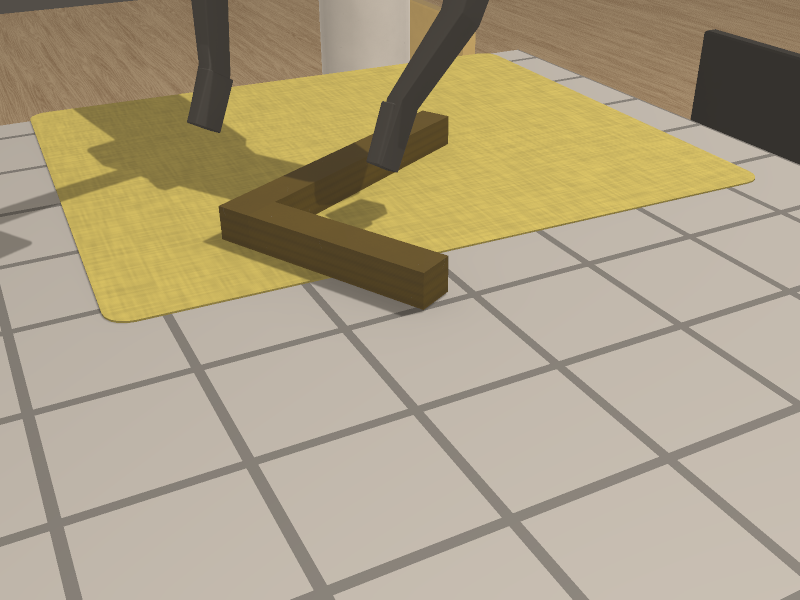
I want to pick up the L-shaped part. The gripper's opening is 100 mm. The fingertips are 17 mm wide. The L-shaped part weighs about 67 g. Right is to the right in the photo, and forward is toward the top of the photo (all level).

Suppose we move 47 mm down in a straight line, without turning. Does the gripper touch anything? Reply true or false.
true
